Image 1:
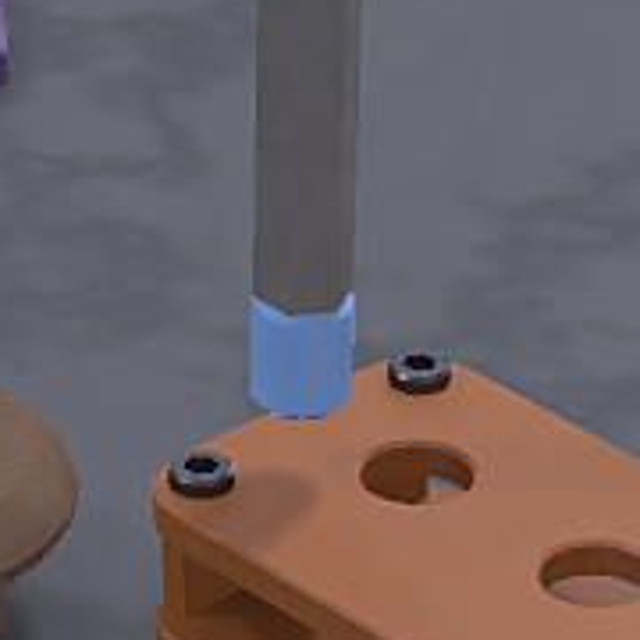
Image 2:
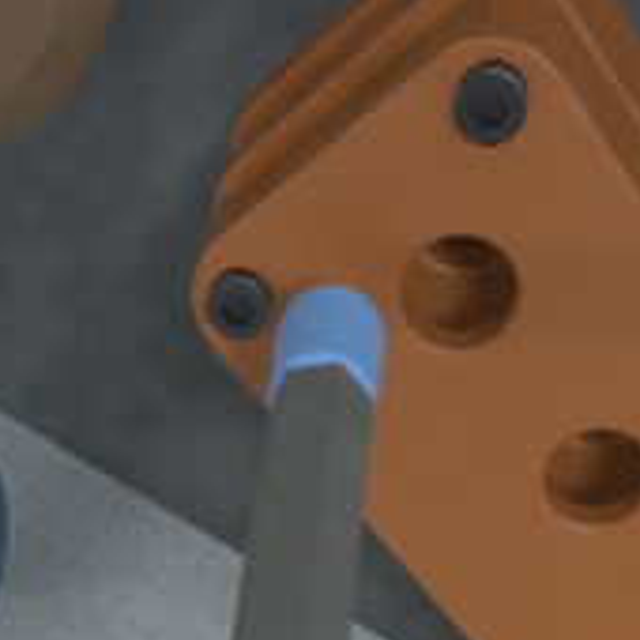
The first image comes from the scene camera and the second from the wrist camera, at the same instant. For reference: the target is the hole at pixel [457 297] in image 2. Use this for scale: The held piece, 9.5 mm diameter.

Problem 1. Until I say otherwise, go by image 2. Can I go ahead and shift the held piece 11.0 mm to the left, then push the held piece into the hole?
Not yet. That move goes the wrong way. Move the held piece 11.0 mm to the right. Then guide it straight in.
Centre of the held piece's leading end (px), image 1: (300, 398)
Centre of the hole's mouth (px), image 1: (416, 471)
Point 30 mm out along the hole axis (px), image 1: (421, 190)
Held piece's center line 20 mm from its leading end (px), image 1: (304, 212)
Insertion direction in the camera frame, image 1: [-0.06, 0.82, 0.58]
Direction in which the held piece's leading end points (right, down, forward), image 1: [-0.08, 0.80, 0.60]
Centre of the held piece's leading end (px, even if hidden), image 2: (331, 330)
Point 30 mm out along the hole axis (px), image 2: (437, 492)
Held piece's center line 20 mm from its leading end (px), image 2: (313, 468)
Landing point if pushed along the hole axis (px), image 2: (339, 284)
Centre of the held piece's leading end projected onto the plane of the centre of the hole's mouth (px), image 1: (300, 469)
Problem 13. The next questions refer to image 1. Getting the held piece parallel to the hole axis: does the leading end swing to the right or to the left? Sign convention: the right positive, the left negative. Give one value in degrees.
1
